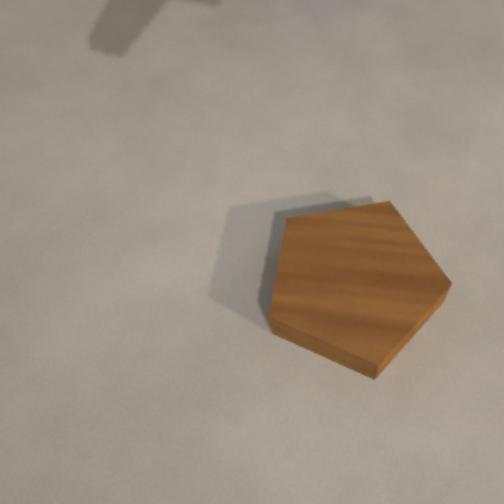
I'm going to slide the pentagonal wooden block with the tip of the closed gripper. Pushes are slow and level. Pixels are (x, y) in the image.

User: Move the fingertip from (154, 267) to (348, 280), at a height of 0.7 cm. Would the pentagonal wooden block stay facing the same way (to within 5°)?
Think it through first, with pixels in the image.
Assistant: In the image, it goes mostly right.
The center of mass is at (353, 282).
The push's line passes through the center of mass.
Pushing right, through the center of mass, slides it with almost no turn.
Answer: Yes
